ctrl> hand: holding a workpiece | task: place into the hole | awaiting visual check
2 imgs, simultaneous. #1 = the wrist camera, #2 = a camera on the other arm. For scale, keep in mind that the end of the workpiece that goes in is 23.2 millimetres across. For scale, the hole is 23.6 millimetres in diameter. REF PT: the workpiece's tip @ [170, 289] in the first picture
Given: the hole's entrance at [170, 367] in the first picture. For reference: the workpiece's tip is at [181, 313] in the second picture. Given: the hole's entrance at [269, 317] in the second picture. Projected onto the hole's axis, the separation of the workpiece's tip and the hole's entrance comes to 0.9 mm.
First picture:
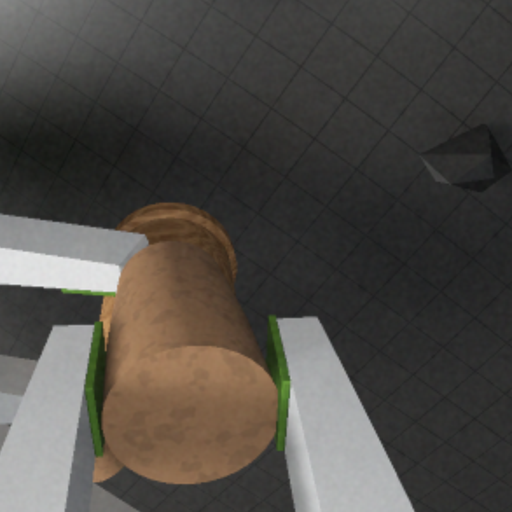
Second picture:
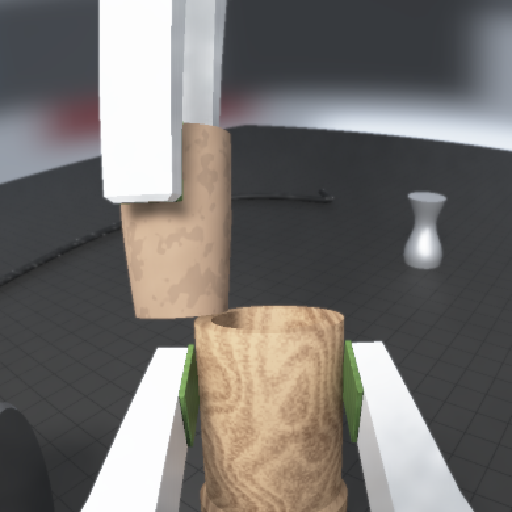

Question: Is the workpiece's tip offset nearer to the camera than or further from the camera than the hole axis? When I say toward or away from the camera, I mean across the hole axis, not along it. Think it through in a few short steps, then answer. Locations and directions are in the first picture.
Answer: The first picture: tip at [170, 289], hole at [170, 367]
The second picture: tip at [181, 313], hole at [269, 317]
Let g be the gap along the axis, d the offset away from the first picture's camera, and s the offset to the right in the first picture
s ≈ 0.2 mm
In the first picture it looks -14.3 mm out along the axis: 0.61 g + 0.8 d = -14.3
In the second picture it looks 1.4 mm out along the axis: 0.98 g - 0.03 d + 0.18 s = 1.4
Solving: g = 0.8 mm, d = -18.5 mm
Final answer: Nearer
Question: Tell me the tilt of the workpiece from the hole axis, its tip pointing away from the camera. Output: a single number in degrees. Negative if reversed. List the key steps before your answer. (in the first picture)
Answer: If it were straight, the workpiece would be seen about 31° from end-on
It's seen about 29° from end-on
Its back end leans 31 - 29 = 2° nearer to the camera, so its tip points further from the camera
Final answer: 2
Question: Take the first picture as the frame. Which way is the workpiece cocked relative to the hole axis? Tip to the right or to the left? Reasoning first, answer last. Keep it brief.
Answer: Tip at [170, 289]
30 mm back along its center line: [186, 388]
If it were straight, that would be at [171, 394]
The difference has a component of 15.4 px to the right
At about 6.89 px/mm, that's 15.4 / 6.89 = 2.2 mm
Its back end leans asin(2.2 / 30) = 4° that way, so its tip points to the left
Final answer: Left
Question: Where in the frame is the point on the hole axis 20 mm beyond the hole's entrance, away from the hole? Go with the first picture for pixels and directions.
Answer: [170, 436]
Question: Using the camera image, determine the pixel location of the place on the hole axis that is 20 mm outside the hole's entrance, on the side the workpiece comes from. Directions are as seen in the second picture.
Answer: [266, 219]
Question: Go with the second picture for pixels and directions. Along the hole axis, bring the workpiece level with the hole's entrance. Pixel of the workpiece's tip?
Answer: [182, 317]
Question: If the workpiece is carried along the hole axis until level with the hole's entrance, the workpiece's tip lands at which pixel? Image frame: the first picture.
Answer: [170, 287]
